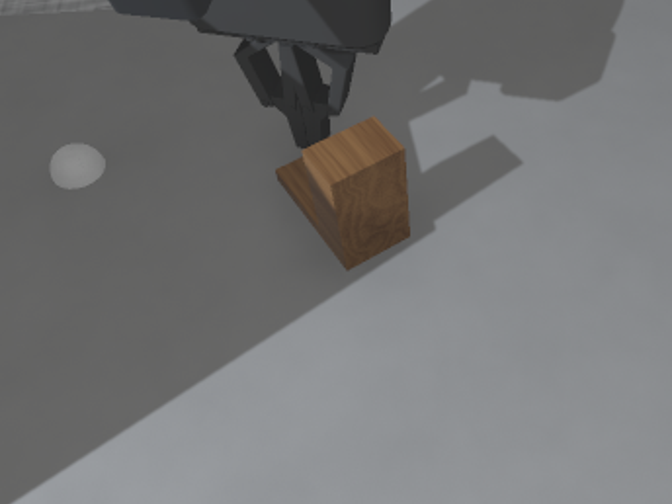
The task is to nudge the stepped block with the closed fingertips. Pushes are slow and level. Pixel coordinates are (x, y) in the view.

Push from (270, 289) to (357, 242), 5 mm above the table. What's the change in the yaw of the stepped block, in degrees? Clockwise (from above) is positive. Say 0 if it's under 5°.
-41
